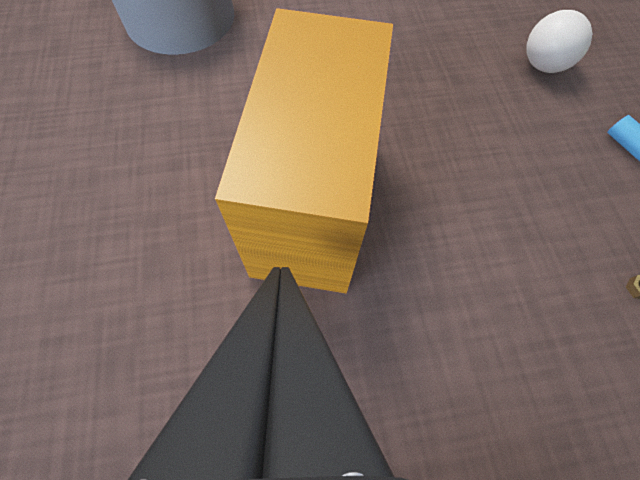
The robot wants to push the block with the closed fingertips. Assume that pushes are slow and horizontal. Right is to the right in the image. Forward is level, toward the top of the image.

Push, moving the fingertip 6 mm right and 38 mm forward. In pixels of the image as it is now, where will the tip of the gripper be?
[298, 201]

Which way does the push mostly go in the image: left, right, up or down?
up

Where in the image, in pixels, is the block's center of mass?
[314, 162]

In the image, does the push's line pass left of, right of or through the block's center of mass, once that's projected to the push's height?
Through it

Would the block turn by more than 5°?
No

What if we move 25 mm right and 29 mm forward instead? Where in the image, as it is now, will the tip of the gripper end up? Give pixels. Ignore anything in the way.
[342, 219]

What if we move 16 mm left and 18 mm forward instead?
[244, 241]
